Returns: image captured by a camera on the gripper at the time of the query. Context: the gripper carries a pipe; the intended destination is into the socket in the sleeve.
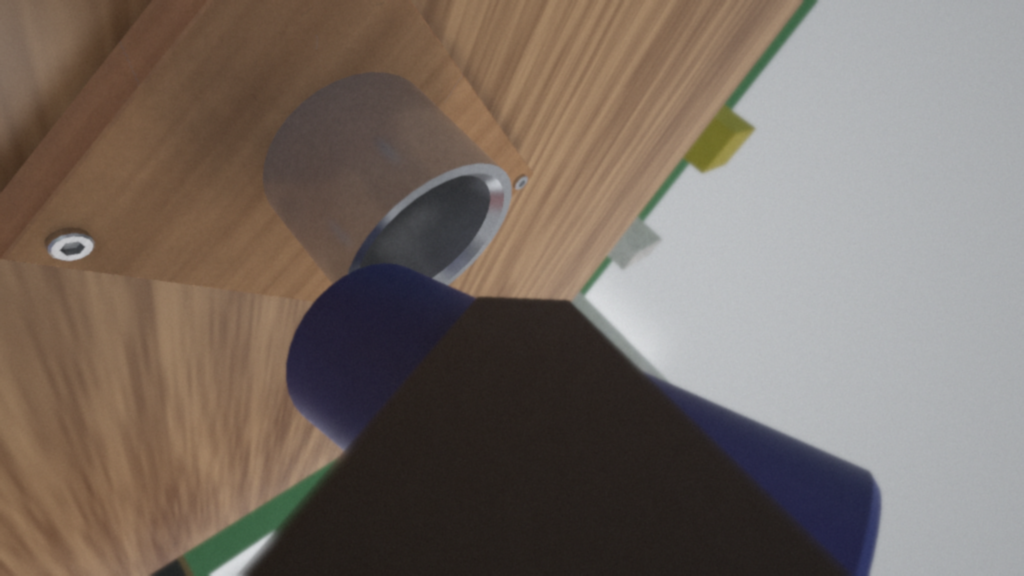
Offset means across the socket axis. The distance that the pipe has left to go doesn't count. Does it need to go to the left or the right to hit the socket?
right

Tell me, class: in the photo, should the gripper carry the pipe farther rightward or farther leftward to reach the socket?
It should carry it farther rightward.

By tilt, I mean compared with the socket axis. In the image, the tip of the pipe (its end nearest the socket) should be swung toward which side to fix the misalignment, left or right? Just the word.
right

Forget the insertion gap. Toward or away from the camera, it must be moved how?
Away from the camera

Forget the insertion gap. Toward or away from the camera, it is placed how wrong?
Too much toward the camera

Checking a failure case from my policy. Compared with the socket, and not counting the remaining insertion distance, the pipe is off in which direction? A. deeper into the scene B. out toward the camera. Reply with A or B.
B

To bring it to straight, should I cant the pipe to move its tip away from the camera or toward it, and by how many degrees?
Tip toward the camera, 23°
